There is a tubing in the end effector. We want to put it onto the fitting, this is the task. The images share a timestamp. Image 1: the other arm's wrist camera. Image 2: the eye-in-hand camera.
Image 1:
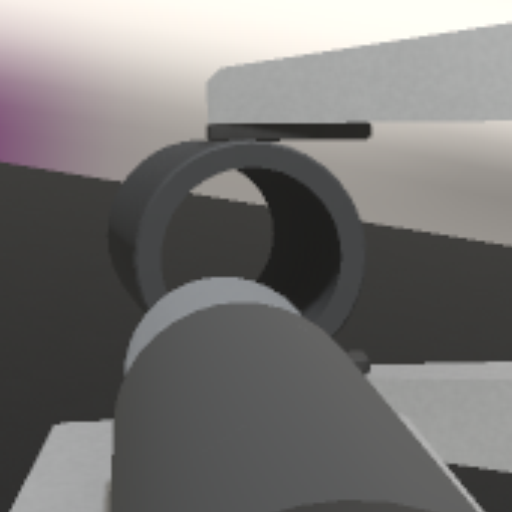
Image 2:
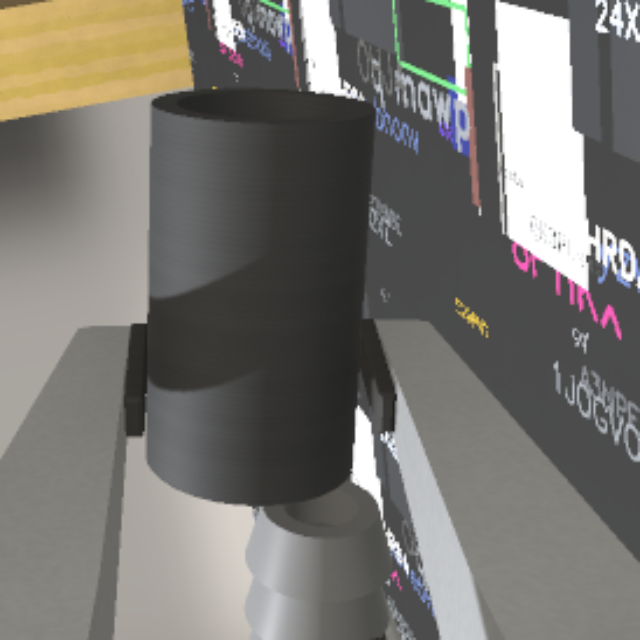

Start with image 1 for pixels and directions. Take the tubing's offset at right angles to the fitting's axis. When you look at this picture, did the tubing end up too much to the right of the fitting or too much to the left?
right
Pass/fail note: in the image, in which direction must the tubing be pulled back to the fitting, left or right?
Left
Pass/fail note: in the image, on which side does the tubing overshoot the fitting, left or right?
Right
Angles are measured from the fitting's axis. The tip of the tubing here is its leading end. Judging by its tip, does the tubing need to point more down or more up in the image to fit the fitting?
down
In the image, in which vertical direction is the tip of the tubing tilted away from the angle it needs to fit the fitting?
Up
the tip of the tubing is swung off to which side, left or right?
right
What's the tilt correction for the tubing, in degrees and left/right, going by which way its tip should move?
4° left
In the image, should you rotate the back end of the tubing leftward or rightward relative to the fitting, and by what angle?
Rightward, 4°
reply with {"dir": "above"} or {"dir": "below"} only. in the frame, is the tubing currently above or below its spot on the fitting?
{"dir": "above"}
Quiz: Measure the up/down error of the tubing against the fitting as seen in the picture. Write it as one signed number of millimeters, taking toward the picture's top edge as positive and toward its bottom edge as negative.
+8.5 mm
